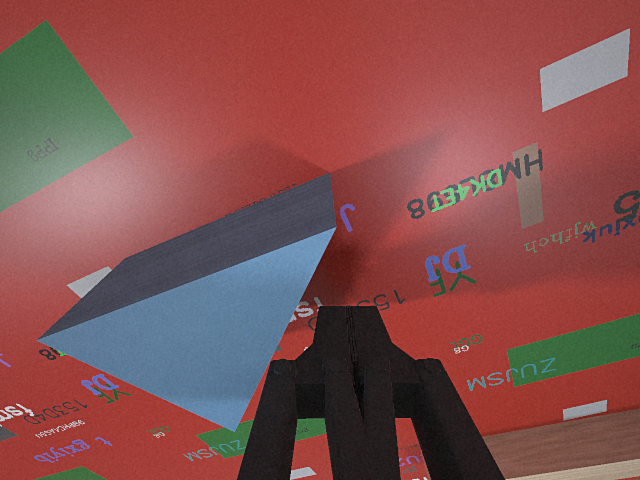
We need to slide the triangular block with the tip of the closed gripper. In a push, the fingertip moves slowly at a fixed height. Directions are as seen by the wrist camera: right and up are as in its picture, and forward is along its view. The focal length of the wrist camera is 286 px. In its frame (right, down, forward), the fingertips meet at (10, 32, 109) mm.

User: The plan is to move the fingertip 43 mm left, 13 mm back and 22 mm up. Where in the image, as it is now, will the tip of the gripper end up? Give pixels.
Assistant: (221, 267)

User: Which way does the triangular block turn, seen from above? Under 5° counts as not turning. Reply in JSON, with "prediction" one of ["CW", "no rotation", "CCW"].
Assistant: {"prediction": "CCW"}

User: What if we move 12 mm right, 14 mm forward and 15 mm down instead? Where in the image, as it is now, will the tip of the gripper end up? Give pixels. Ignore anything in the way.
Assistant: (372, 348)

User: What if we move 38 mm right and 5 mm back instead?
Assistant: (453, 326)

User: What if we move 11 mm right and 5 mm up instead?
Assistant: (375, 309)

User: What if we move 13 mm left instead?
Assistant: (313, 322)

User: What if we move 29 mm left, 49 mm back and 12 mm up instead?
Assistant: (229, 331)
